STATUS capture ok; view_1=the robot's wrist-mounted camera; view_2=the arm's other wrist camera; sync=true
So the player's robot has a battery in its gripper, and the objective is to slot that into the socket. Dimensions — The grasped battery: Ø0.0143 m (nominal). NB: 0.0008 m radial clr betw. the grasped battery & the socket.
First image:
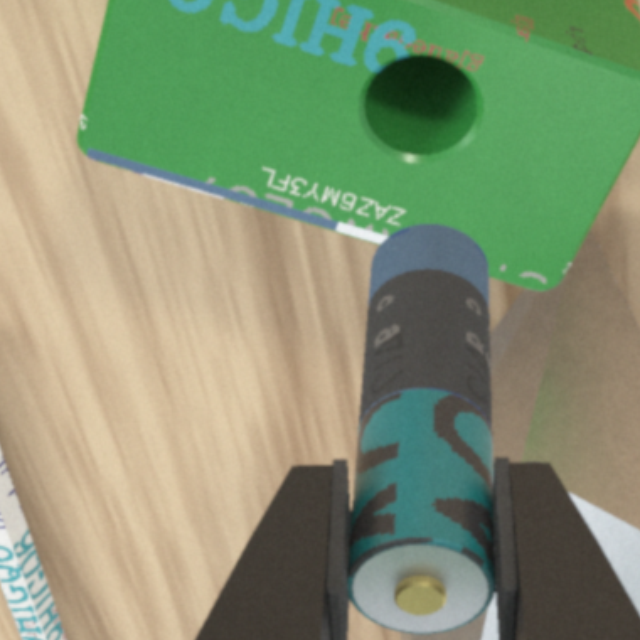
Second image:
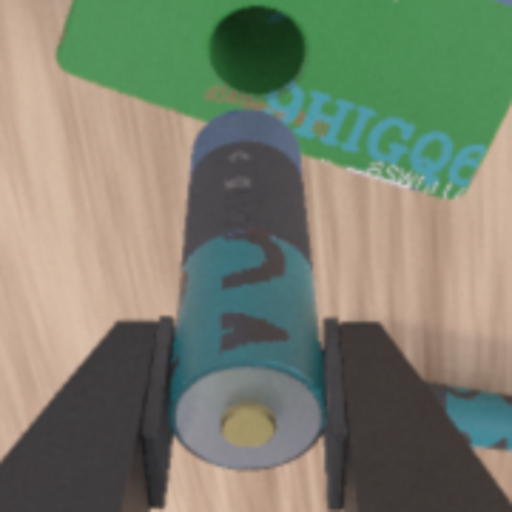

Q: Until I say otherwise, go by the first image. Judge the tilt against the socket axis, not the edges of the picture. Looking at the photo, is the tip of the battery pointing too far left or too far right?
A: It's pointing too far right.
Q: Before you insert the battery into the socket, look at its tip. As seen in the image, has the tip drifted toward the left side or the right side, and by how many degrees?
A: The right side, 2 degrees
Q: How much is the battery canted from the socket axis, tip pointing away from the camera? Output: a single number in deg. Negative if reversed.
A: 0
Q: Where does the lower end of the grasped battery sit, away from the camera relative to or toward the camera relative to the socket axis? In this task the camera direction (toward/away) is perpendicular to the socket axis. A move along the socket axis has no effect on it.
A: Away
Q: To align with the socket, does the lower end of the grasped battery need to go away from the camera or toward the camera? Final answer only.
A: Toward
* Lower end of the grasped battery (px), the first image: [429, 270]
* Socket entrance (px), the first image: [421, 109]
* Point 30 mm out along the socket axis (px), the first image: [423, 235]
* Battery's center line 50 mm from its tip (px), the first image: [420, 590]
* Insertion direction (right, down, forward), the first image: [-0.02, -0.68, 0.73]
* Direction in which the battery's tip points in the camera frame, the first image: [0.01, -0.68, 0.73]
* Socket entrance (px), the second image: [256, 53]
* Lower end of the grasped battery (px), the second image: [245, 156]
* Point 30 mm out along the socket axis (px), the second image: [252, 140]
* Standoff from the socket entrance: 36.0 mm
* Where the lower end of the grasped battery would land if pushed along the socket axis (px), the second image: [252, 48]
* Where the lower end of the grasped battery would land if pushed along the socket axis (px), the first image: [426, 114]
